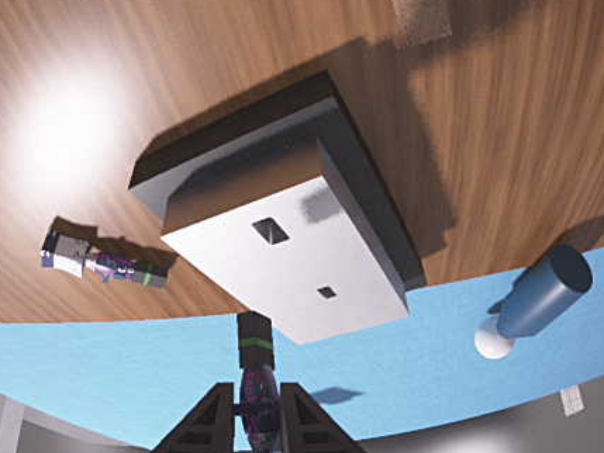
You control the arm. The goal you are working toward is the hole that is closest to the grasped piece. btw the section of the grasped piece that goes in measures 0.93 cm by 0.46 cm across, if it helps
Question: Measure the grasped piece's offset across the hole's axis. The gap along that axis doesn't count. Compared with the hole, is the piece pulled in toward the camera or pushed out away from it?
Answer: Pushed out

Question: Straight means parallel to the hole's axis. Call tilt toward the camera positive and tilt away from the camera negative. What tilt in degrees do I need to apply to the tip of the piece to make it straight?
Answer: -9°

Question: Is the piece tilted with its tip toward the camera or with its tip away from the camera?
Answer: It's tilted 9° with its tip toward the camera.

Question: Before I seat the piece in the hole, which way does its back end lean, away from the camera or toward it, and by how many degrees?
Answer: Away from the camera, by 9 degrees.

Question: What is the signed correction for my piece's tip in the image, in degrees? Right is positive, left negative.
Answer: 4°

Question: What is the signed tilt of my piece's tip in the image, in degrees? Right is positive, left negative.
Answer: -4°

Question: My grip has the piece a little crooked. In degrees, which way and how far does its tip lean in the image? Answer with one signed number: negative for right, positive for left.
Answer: 4°

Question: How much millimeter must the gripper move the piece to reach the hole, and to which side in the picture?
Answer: 4.1 mm to the right

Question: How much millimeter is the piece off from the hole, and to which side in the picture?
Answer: 4.1 mm to the left

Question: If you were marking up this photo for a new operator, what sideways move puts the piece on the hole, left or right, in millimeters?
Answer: Right, 4.1 mm
